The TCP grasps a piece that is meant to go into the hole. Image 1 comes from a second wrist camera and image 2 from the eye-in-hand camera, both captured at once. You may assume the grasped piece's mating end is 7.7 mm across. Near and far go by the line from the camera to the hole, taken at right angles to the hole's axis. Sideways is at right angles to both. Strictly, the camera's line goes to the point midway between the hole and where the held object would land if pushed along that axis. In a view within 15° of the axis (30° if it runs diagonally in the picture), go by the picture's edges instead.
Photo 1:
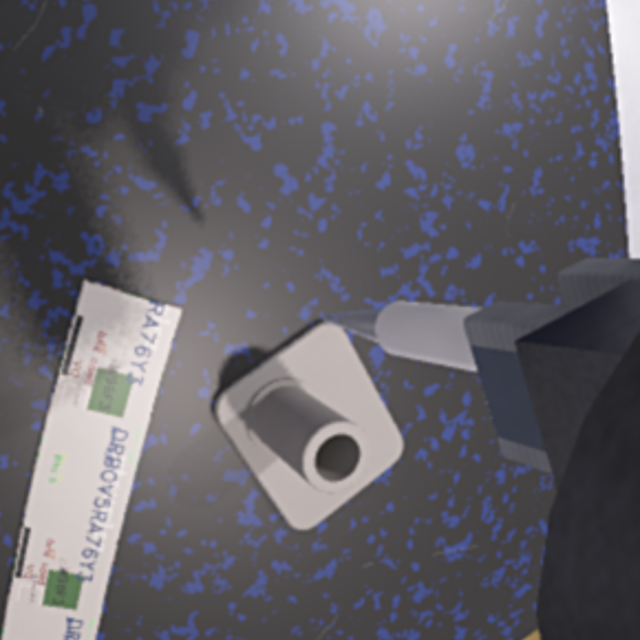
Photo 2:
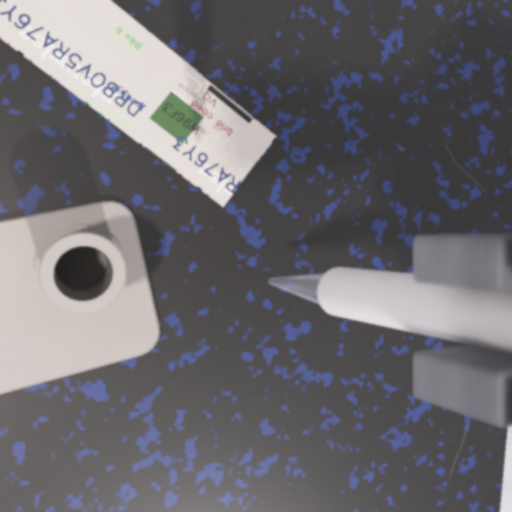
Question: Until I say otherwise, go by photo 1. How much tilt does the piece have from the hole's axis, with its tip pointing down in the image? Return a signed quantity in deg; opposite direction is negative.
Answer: 5
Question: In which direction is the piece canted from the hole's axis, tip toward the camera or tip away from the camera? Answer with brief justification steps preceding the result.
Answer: Tip at (326, 317)
50 mm back along its center line: (444, 334)
If it were straight, that would be at (455, 374)
The difference has a component of 27.8 px toward the camera
At about 4.72 px/mm, that's 27.8 / 4.72 = 5.9 mm
Its back end leans asin(5.9 / 50) = 7° that way, so its tip points away from the camera
So: Away
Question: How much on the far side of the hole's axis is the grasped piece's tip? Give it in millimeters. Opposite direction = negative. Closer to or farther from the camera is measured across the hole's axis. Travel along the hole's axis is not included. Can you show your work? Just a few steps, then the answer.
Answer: Tip at (326, 317), hole at (337, 458)
Gap along the axis ≈ 14.7 mm
Pushed straight in, it lands at (299, 305)
Its miss has a component of 113.4 px toward the camera
Scale that way ≈ 3.48 px/mm
Offset = 113.4 / 3.48 = 32.6 mm
So: -32.6
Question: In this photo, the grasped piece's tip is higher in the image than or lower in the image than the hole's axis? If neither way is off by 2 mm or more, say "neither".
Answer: Higher
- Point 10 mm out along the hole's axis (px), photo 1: (356, 471)
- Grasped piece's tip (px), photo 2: (271, 281)
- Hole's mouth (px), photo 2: (83, 273)
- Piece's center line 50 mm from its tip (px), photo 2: (379, 297)
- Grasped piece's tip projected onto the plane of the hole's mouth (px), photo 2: (256, 277)
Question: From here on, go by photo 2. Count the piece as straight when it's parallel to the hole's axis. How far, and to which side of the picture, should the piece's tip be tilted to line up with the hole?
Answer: 8° to the right
